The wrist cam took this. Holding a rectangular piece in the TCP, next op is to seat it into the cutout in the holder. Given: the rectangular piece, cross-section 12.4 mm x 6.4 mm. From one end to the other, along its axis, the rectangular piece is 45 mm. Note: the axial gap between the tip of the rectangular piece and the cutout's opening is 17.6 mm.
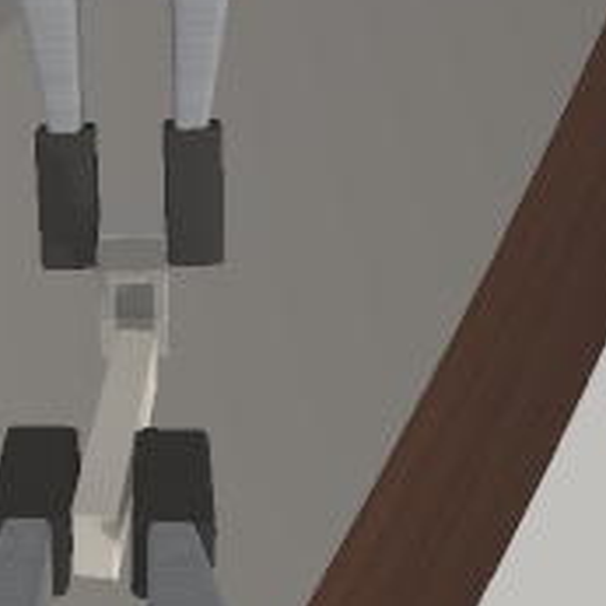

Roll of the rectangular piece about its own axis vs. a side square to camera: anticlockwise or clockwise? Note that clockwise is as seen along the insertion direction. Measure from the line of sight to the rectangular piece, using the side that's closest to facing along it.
anticlockwise
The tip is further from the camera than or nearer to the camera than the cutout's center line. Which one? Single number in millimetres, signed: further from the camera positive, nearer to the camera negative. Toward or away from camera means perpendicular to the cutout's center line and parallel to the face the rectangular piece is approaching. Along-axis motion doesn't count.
-2.8
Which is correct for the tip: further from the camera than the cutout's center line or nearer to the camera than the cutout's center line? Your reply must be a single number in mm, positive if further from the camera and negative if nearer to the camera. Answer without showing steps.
-2.8
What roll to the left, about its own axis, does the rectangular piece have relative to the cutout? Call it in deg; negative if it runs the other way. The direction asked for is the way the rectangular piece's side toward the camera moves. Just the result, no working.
-3
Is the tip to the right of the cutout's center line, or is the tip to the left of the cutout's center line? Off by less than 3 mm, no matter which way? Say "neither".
neither
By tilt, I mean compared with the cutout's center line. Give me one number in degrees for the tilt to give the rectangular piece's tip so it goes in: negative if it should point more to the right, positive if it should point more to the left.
+7°
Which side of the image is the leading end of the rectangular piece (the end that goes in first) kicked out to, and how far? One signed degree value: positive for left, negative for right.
-7°
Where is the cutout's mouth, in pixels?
(132, 314)
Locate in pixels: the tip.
(137, 359)
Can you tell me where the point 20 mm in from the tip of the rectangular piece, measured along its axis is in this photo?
(119, 435)
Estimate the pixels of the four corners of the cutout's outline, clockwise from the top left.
(112, 285), (150, 284), (153, 343), (115, 344)
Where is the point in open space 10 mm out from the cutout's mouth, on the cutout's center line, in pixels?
(132, 346)
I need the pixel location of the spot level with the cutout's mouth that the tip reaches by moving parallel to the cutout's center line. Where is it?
(137, 301)
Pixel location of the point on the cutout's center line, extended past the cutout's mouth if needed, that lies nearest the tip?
(131, 372)
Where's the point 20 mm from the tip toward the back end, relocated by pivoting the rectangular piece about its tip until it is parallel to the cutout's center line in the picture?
(136, 435)
